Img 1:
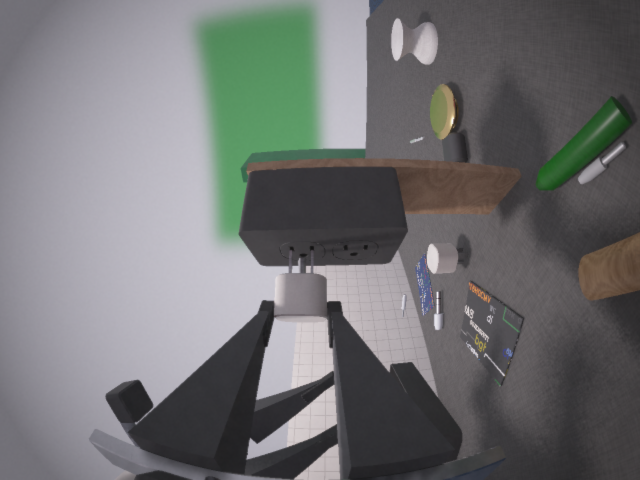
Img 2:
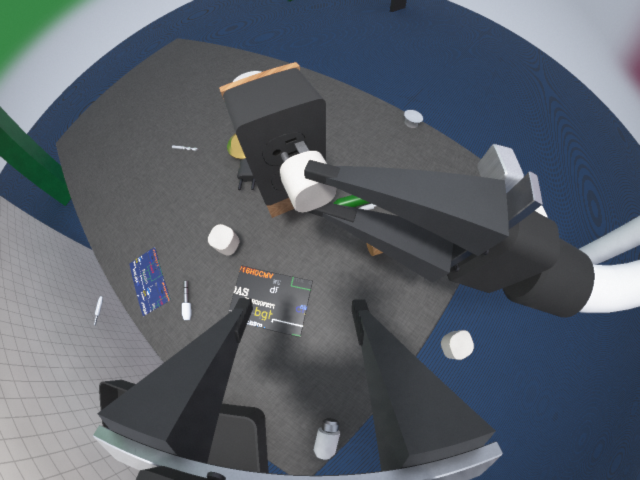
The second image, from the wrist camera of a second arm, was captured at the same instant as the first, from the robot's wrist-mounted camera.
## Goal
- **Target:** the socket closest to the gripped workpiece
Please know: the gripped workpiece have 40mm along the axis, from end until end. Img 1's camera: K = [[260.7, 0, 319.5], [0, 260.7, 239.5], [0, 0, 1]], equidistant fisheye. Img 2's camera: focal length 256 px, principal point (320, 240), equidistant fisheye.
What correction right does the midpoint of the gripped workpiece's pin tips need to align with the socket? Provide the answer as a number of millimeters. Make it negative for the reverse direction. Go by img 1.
0
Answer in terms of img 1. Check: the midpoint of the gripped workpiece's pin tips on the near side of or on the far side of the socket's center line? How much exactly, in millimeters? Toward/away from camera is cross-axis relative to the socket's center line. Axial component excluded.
Near side, 4 mm
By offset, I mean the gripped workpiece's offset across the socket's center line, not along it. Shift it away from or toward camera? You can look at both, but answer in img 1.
Away
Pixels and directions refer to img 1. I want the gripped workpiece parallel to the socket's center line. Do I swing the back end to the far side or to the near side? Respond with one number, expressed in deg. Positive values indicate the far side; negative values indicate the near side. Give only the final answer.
0
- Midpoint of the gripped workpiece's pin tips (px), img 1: (302, 255)
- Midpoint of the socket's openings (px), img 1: (302, 251)
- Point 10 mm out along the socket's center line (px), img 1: (302, 266)
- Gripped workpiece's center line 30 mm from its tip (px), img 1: (301, 302)
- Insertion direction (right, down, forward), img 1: [0.00, -0.90, 0.43]
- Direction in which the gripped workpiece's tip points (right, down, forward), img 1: [0.00, -0.90, 0.43]
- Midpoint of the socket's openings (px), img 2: (285, 149)
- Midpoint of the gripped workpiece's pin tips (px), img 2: (292, 151)
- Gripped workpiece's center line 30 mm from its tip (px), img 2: (309, 184)
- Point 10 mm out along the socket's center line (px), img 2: (290, 159)
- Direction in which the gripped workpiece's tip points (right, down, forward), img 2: [-0.42, -0.85, 0.33]
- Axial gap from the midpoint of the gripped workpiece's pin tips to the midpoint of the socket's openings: 4 mm
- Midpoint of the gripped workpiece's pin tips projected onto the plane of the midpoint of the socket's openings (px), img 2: (290, 147)
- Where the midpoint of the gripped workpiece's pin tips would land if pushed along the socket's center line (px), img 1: (302, 249)
